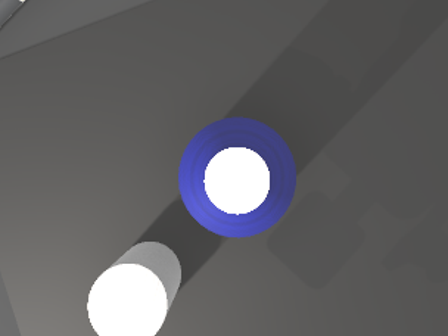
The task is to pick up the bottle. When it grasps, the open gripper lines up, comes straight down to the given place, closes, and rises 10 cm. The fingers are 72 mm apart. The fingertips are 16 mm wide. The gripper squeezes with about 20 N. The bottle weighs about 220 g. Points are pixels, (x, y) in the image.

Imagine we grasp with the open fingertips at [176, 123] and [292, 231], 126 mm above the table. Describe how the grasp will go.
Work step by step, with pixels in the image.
Way in: clear.
The fingers overlap it by 23 mm from their tips.
Width at the pads: 28 mm
Once gripped, the pads press on it head-on.
Weight: about 220 g
Center of mass: [237, 173], 1 mm horizontally from the middle of where it's gripped
The pads can hold that.
Answer: It's held firmly, and lifts cleanly.
